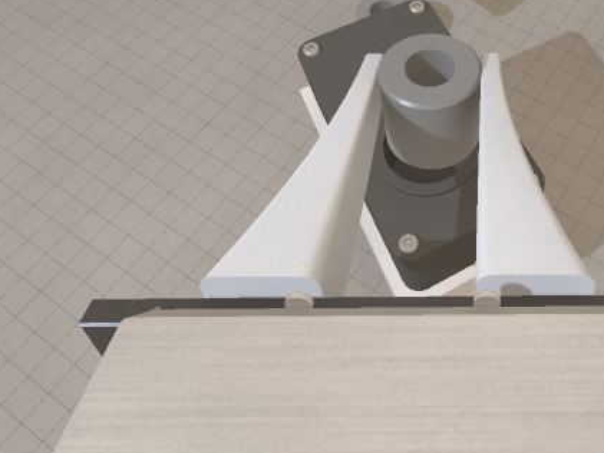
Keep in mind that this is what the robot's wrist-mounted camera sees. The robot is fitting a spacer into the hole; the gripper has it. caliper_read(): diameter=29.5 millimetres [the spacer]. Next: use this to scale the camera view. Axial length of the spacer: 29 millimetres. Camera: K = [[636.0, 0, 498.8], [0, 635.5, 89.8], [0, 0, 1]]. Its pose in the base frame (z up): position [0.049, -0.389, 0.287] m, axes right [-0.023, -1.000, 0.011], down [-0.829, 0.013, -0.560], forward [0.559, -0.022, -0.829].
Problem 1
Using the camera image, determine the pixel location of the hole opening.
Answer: (427,143)
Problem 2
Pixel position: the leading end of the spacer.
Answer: (433,130)
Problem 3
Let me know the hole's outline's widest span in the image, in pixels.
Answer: 89
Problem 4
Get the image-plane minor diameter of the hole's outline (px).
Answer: 77
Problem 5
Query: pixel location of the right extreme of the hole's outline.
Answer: (471,136)
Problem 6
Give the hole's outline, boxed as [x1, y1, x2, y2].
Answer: [383, 106, 471, 183]
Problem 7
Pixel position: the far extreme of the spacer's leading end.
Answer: (427,96)
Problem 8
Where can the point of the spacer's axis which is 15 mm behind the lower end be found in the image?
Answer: (431,100)
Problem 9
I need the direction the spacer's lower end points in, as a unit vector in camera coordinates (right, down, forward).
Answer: [-0.05, 0.66, 0.75]
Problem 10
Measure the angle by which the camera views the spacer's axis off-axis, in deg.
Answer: 38
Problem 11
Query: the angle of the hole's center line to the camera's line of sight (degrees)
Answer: 30
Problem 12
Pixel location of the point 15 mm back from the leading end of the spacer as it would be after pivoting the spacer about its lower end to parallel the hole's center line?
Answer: (429,105)
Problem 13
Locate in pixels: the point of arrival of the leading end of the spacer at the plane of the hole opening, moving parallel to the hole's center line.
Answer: (436,151)
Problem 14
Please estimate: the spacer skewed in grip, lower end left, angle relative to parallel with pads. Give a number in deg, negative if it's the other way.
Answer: 3
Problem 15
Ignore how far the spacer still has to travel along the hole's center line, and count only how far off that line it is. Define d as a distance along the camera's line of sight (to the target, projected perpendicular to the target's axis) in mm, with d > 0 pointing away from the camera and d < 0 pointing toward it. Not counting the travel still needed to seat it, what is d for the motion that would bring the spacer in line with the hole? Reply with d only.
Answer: 4
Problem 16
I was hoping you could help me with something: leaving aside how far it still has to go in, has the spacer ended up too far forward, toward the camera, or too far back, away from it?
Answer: forward
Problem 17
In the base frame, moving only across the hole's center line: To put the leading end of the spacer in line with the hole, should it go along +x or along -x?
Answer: +x
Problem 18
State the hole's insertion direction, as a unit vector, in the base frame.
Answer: [0.00, 0.00, -1.00]
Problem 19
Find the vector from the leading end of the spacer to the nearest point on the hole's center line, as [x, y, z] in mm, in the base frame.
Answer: [3.3, 3.1, 0.0]
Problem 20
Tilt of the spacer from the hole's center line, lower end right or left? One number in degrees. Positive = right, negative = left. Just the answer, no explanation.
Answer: -3
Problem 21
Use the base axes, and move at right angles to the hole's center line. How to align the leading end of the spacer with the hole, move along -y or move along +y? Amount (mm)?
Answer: 3 mm +y
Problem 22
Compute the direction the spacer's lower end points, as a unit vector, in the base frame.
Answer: [-0.12, 0.04, -0.99]
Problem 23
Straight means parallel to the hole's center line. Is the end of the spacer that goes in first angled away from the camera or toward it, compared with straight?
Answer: toward
